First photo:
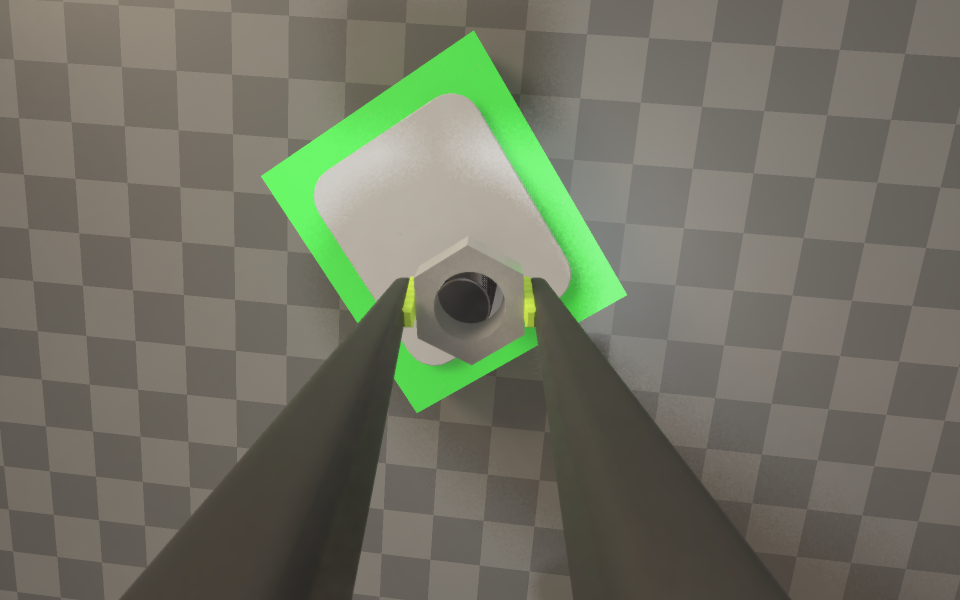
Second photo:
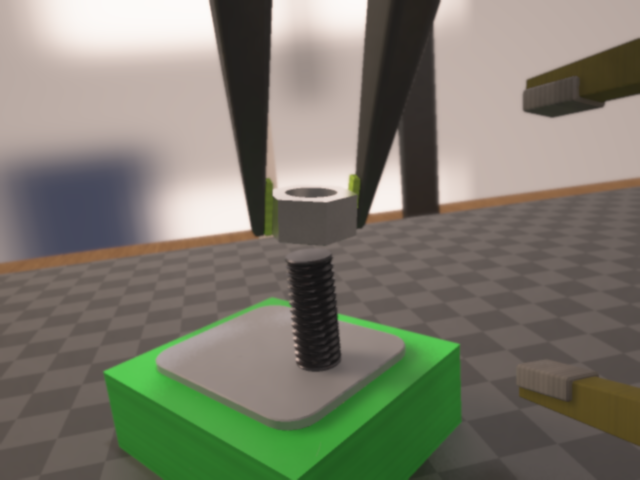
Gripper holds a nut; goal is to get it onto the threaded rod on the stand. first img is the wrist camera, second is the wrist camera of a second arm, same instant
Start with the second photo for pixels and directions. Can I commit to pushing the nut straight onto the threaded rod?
Not yet. Tilt the nut's rear end 5° left and 3° away from the camera, pivoting on its leading end. Move the nut 2 mm left and 6 mm toward the camera. Then guide it straight on.
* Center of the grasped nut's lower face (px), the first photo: [470, 292]
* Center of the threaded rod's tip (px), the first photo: [461, 306]
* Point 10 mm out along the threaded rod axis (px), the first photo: [457, 315]
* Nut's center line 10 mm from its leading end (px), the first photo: [469, 302]
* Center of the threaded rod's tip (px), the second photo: [308, 254]
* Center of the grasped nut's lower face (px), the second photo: [311, 233]
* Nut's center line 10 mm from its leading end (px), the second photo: [311, 203]
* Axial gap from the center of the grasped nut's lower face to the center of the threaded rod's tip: 6 mm
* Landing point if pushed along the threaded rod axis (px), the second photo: [312, 249]
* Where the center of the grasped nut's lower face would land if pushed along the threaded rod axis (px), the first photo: [472, 288]
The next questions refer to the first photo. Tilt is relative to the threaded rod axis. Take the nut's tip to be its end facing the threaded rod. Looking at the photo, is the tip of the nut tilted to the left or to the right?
To the left.
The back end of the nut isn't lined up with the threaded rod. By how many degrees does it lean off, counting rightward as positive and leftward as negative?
+4°
